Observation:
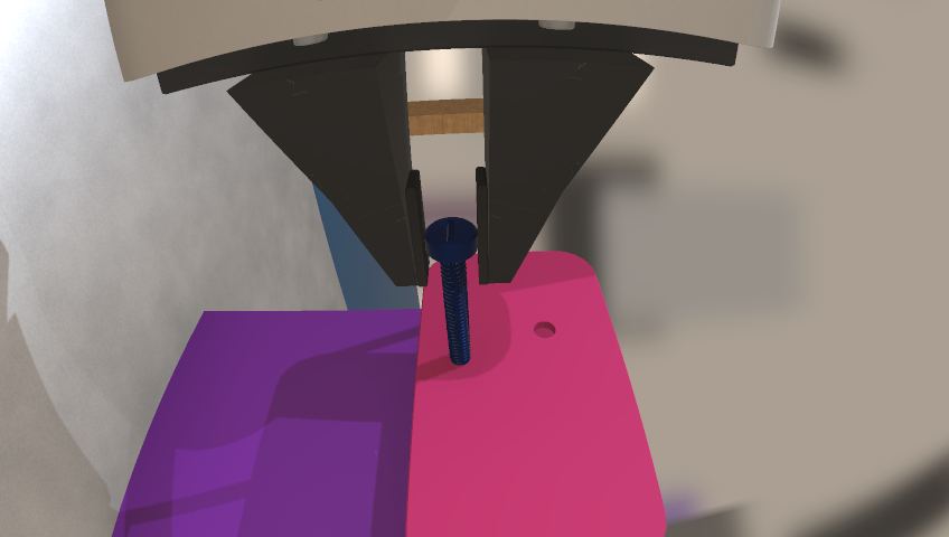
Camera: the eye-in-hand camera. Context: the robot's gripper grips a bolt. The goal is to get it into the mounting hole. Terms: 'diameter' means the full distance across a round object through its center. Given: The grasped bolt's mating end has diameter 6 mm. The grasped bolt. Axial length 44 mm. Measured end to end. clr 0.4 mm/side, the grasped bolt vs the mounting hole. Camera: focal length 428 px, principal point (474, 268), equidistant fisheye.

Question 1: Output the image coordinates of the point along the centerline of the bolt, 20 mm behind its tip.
(456, 308)
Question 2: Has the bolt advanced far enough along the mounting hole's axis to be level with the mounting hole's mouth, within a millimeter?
Yes
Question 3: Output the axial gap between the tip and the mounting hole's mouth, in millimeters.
0.1
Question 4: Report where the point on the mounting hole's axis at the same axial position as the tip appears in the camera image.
(544, 329)
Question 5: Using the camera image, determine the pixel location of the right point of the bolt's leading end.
(470, 358)
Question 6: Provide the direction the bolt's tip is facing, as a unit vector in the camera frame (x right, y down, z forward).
[0.02, 0.76, 0.65]
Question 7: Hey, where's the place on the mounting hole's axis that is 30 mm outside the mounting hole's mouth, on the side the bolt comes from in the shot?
(554, 250)
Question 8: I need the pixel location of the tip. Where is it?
(460, 357)
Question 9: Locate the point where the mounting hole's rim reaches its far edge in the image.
(544, 321)
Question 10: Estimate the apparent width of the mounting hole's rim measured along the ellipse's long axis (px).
22
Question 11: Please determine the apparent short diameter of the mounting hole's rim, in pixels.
17
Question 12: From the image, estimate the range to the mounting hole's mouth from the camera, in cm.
12.9 cm
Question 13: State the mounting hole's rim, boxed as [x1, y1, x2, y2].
[533, 321, 555, 338]
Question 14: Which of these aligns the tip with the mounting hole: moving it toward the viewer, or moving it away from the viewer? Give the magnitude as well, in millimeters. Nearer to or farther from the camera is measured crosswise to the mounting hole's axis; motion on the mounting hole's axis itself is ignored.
12.0 mm away
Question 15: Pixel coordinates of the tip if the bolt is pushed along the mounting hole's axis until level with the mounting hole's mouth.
(460, 358)
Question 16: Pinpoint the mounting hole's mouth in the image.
(544, 329)
